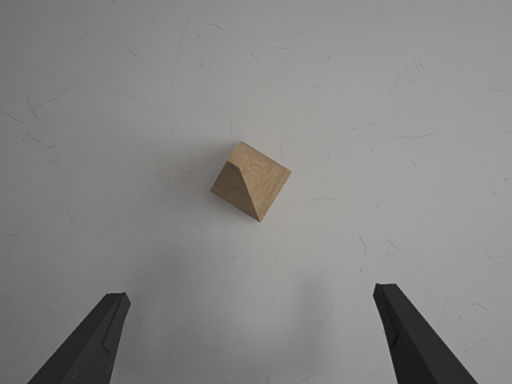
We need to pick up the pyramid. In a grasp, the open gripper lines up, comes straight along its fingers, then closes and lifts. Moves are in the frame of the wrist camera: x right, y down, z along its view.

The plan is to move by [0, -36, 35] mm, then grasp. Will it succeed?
No.

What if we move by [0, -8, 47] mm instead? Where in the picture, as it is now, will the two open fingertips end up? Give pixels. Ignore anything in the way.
[164, 252] and [339, 245]
